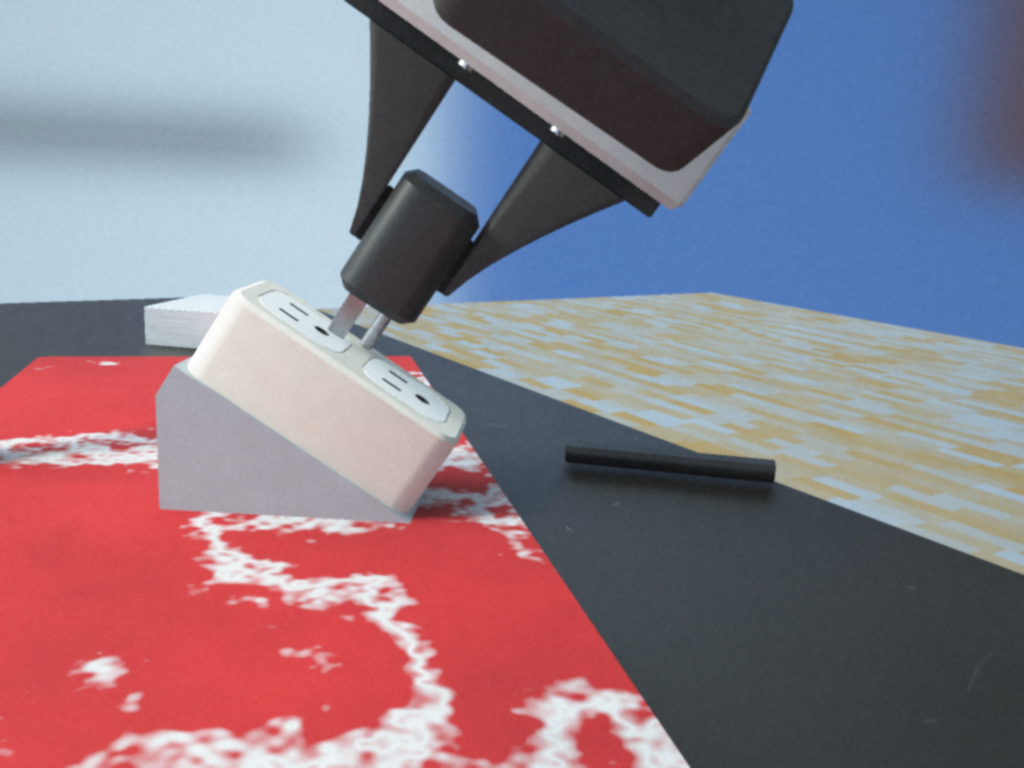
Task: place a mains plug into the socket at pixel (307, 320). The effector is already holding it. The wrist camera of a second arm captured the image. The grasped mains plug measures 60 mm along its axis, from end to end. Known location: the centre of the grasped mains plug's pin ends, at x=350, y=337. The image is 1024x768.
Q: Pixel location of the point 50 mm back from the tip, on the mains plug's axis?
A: x=429, y=217
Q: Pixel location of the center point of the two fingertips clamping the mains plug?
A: x=398, y=264
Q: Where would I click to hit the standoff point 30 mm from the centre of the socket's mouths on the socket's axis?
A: x=355, y=246
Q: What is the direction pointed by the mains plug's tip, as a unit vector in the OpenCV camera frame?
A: [-0.57, 0.79, 0.22]
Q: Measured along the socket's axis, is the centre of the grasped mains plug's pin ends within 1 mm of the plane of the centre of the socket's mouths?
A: Yes
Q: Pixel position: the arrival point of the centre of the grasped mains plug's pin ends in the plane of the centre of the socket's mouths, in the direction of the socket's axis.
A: x=349, y=338
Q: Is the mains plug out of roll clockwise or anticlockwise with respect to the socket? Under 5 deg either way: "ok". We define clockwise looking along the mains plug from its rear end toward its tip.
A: Anticlockwise
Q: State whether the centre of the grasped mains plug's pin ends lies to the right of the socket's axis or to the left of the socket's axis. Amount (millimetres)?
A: Right, 15.1 mm
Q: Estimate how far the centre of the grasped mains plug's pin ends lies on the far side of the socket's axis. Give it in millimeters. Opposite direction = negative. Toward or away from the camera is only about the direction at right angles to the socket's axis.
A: +11.0
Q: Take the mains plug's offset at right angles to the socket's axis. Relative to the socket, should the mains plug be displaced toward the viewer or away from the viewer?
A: Toward the viewer
